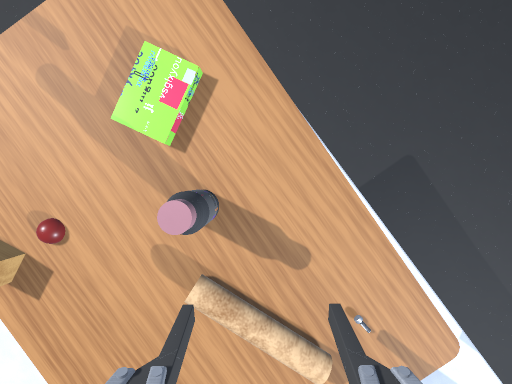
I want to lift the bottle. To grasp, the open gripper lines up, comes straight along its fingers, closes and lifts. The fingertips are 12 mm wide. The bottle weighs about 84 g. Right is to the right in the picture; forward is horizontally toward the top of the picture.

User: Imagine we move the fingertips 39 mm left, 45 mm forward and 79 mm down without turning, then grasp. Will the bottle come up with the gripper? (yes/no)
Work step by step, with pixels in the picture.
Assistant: Open fingertips: [170, 219] and [261, 218]
Their height above the table: 86 mm
Way in: a finger hits the bottle at [162, 229].
Answer: no
